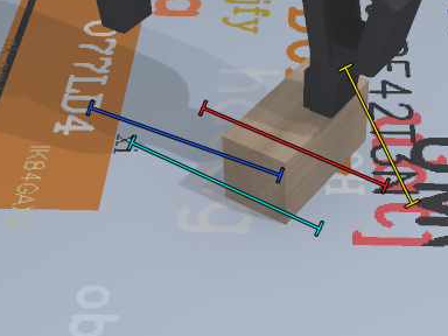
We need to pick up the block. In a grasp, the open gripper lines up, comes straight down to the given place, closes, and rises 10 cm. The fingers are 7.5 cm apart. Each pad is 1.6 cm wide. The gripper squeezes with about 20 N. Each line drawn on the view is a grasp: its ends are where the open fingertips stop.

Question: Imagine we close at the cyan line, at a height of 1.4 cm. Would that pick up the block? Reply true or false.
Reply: false
